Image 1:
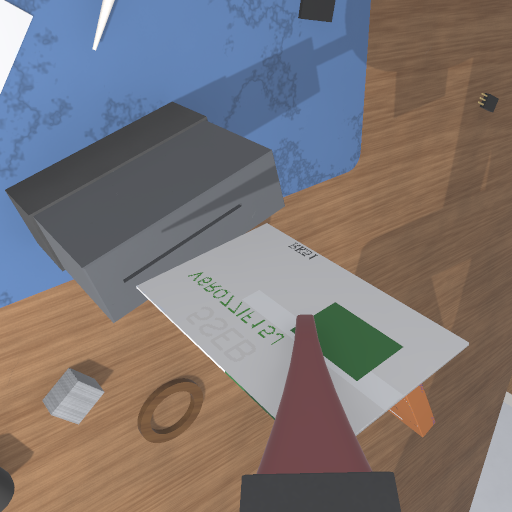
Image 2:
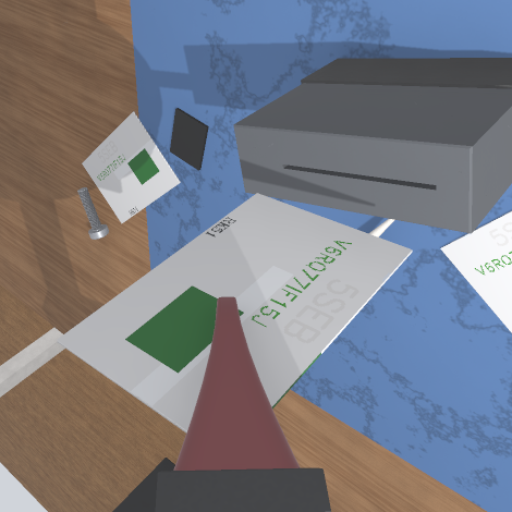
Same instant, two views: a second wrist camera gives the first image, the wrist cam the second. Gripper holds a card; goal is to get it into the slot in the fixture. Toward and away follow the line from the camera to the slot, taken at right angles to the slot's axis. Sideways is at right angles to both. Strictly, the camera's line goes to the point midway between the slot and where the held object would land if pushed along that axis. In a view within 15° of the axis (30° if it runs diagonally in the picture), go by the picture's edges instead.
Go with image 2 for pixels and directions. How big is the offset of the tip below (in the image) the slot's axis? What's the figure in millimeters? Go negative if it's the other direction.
5.6
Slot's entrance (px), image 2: (352, 176)
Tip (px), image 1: (205, 253)
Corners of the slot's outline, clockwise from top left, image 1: (124, 278), (239, 203), (240, 206), (126, 282)
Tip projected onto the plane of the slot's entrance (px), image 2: (359, 192)
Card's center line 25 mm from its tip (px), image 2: (283, 259)
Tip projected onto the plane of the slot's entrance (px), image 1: (176, 231)
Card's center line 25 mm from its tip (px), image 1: (249, 285)
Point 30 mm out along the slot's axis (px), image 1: (232, 275)
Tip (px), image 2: (328, 219)
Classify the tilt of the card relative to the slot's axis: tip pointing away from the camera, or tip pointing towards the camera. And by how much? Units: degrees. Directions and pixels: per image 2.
0°
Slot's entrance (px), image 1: (185, 241)
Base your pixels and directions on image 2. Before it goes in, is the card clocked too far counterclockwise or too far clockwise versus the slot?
clockwise
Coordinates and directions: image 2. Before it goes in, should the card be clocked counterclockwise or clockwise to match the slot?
counterclockwise
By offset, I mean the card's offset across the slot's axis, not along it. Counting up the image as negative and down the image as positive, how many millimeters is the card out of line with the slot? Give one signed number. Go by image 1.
-0.8 mm
